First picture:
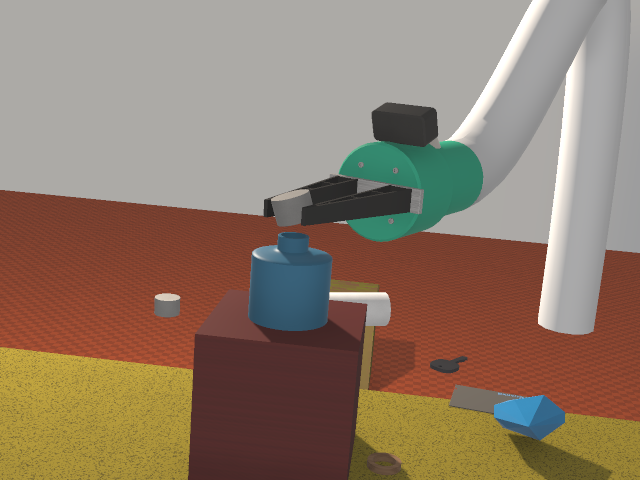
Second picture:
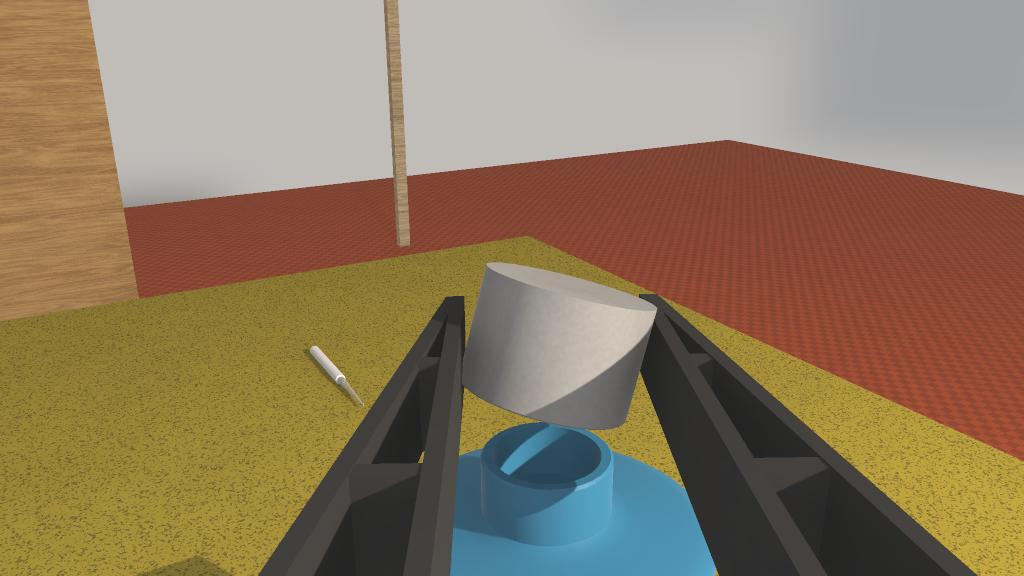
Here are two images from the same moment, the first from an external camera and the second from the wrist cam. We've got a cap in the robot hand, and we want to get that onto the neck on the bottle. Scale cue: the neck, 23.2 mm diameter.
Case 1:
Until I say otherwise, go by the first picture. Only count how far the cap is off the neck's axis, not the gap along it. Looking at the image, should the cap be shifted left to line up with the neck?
Yes

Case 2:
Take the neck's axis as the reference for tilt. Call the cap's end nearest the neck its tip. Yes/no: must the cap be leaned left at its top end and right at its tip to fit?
no

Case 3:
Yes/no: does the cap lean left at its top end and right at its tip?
yes

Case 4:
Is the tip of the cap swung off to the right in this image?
Yes.
